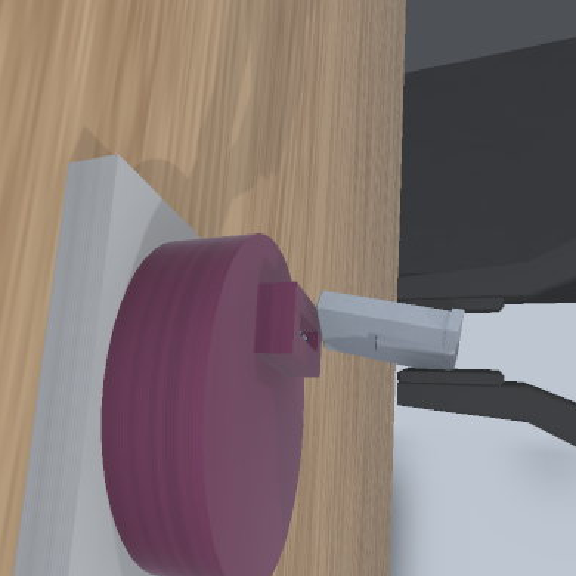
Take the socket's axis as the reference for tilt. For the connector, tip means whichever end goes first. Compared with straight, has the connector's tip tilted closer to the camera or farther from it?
Farther from the camera.
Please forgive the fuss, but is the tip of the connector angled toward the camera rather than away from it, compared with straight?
No
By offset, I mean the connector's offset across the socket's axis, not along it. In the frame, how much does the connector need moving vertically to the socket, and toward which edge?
3 mm, toward the bottom edge
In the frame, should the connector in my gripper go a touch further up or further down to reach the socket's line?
down
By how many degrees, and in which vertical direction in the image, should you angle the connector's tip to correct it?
12° down
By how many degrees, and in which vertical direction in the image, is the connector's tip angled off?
12° up
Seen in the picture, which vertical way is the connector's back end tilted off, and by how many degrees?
Down, 12°
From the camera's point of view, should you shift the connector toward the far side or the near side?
The near side
